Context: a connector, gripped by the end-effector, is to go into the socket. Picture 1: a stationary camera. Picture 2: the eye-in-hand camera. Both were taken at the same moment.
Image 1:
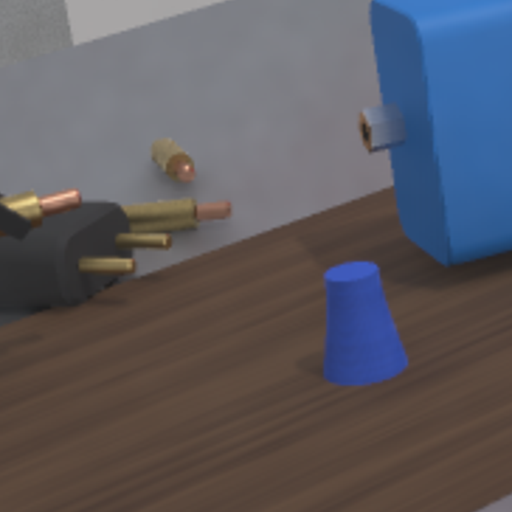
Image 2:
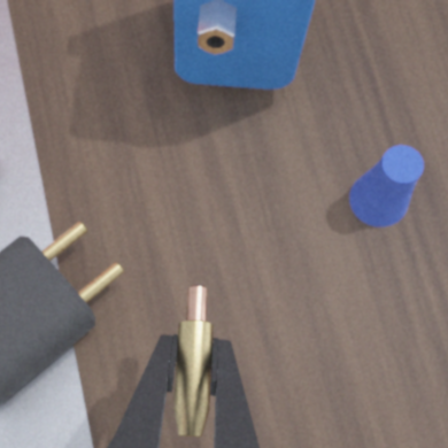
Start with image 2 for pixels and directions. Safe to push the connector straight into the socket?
No. Move the connector 1.0 mm left. Then slide it straight in.
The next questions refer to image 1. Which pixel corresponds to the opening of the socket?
x=365, y=131
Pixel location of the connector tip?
x=79, y=196
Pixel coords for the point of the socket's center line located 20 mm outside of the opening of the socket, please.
x=295, y=147
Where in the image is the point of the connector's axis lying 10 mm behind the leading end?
x=41, y=207
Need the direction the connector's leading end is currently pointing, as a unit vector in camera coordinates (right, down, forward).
[0.88, -0.24, 0.42]
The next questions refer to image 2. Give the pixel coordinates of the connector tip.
x=197, y=286
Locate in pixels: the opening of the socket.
x=215, y=42
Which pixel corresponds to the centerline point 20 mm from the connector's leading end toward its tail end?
x=194, y=357
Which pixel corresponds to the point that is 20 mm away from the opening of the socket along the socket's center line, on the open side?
x=210, y=100
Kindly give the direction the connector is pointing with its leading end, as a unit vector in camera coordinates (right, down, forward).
[0.05, -0.98, 0.20]
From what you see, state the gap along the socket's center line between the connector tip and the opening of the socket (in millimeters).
78.3 mm
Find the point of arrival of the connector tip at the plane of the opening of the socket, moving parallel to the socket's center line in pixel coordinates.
x=218, y=41
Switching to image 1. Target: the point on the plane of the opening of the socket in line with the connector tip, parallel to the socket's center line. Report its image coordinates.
x=366, y=131
